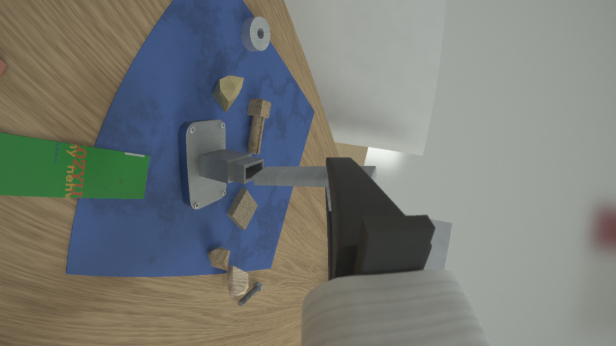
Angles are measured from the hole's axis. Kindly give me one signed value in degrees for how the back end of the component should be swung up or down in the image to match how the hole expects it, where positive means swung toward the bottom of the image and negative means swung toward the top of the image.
+9°
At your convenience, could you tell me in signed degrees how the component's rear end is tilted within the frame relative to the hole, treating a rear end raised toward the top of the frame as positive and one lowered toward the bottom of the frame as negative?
+9°
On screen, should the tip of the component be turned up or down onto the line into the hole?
up
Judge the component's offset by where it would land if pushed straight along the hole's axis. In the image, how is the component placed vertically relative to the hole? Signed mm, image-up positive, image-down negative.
-2.7 mm
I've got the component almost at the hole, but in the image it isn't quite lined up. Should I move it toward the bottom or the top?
top
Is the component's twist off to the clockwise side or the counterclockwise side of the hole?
counterclockwise
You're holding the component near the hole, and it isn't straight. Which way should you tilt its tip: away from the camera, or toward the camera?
toward
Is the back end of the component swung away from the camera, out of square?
No
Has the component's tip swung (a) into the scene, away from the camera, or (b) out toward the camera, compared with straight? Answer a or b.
a
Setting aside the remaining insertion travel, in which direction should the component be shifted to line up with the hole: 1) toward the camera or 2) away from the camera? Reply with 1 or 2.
1
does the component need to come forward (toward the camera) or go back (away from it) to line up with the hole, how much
forward, 4.6 mm
